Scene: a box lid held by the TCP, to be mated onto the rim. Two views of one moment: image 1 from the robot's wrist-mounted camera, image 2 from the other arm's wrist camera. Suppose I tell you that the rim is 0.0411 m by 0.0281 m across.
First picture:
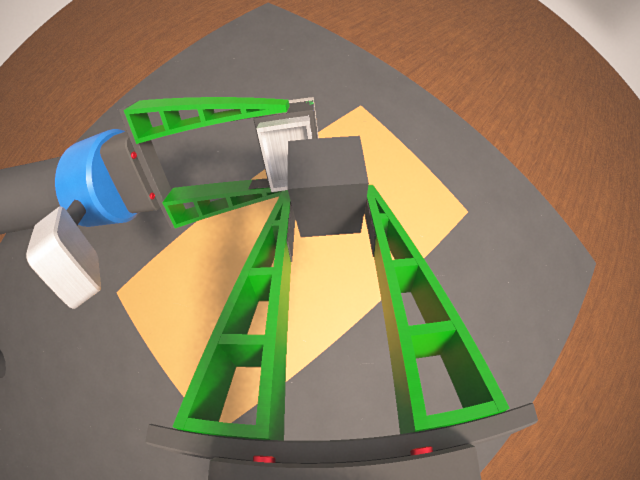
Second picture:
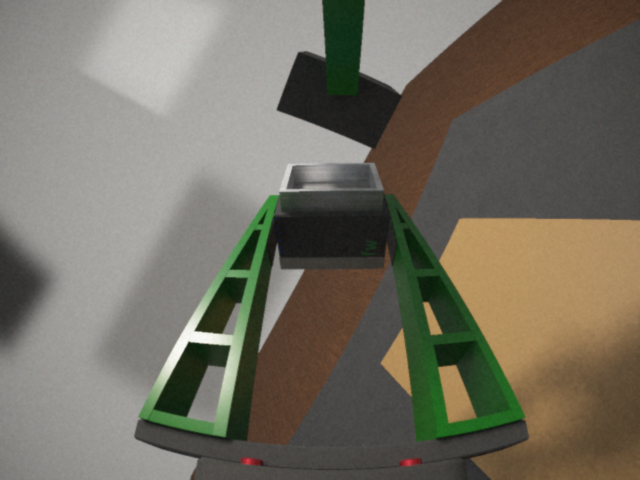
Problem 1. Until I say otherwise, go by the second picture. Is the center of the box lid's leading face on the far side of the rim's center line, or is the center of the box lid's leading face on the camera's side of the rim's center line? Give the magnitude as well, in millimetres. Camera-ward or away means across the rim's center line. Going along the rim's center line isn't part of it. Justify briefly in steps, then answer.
The second picture: leading end at (327, 120), rim at (331, 175)
The first picture: leading end at (325, 168), rim at (288, 158)
Let g be the gap along the axis, d the offset away from the second picture's camera, and s the offset to the right in the second picture
s ≈ -1.1 mm
In the second picture it looks 26.1 mm out along the axis: 0.91 g + 0.42 d = 26.1
In the first picture it looks 18.9 mm across the axis (right is positive): 0.96 d + 0.29 s = 18.9
Solving: g = 19.4 mm, d = 20.0 mm
=> far side, 20.0 mm
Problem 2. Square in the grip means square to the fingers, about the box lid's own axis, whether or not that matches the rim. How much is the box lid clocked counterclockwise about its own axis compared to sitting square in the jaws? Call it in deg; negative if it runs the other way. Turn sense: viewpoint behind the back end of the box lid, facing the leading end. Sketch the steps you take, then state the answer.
Across its leading end, its midline runs from (282, 103) to (371, 138)
Square in the fingers, that would run from (282, 103) to (371, 138)
So it's rolled about 0°
=> 0
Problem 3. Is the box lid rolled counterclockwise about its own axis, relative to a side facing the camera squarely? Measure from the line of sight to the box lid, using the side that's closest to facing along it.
yes
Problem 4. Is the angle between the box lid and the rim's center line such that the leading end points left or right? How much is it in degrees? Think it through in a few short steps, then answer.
Leading end at (327, 120)
10 mm back along its center line: (336, 101)
If it were straight, that would be at (327, 99)
The difference has a component of 8.8 px right
At about 2.22 px/mm, that's 8.8 / 2.22 = 4.0 mm
Its back end leans asin(4.0 / 10) = 24° that way, so its leading end points left
=> left, 24 degrees
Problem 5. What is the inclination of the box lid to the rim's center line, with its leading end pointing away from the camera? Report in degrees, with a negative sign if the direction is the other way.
1
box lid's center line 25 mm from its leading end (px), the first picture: (329, 211)
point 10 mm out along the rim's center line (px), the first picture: (287, 166)
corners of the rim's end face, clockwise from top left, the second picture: (287, 164), (374, 163), (383, 190), (279, 191)
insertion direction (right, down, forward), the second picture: [0.03, 0.79, 0.61]
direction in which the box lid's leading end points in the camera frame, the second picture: [-0.37, 0.72, 0.59]
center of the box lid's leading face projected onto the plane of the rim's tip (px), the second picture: (328, 158)
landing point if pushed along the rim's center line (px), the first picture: (324, 152)
